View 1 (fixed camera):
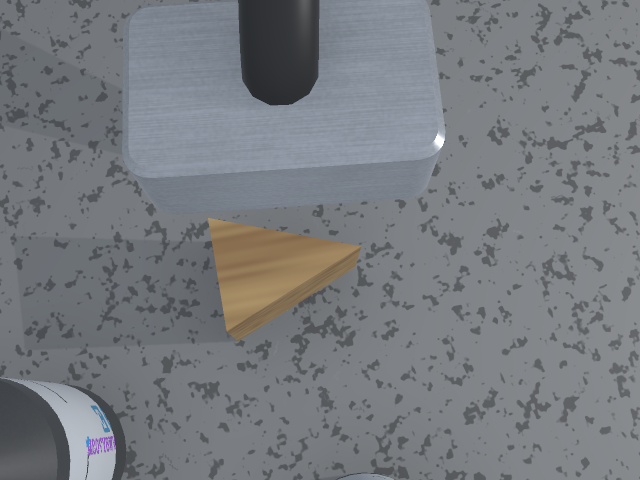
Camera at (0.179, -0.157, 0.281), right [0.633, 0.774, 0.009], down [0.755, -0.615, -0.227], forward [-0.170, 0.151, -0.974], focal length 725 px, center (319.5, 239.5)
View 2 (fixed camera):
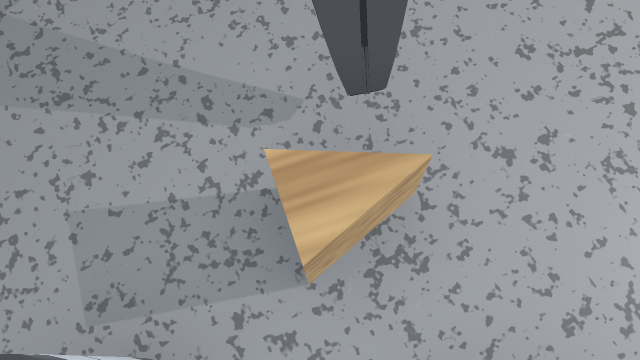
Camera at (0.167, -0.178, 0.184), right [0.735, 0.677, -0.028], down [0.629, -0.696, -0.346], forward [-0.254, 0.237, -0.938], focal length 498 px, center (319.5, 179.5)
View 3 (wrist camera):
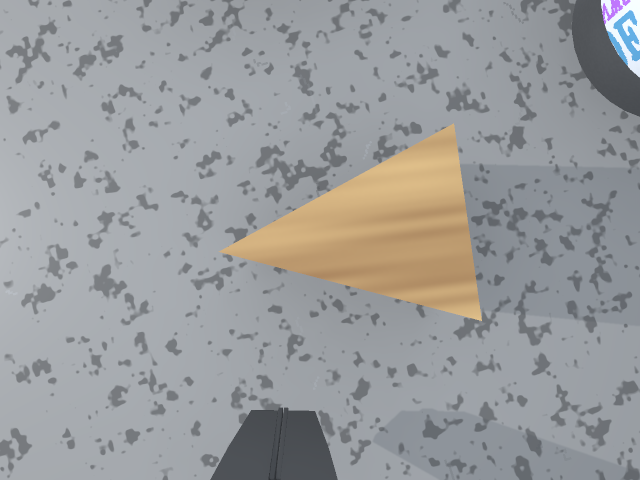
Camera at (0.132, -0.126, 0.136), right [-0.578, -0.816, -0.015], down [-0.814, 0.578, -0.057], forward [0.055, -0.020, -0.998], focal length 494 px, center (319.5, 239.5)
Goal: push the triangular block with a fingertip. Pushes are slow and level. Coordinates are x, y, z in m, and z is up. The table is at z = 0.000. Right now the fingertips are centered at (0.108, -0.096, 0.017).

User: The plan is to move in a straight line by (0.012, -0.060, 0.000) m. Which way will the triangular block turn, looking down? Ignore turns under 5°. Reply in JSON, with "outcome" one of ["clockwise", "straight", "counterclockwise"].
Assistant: {"outcome": "counterclockwise"}
